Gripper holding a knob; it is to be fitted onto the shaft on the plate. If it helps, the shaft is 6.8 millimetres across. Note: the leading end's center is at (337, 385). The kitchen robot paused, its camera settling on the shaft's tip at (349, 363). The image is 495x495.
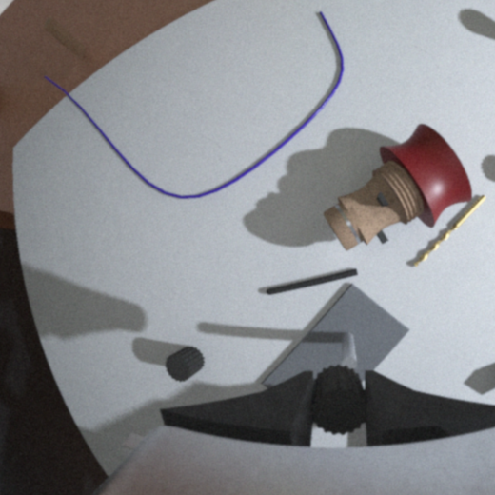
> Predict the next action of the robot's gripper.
Tilt the knob's back end 2° left, pivoting on its leading end. Move the knob 4.9 mm right and 0.9 mm to the near side. Then guide it straight on.

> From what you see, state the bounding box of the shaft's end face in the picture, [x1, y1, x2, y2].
[341, 356, 356, 370]

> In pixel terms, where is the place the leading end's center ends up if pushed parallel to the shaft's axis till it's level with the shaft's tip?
(338, 365)
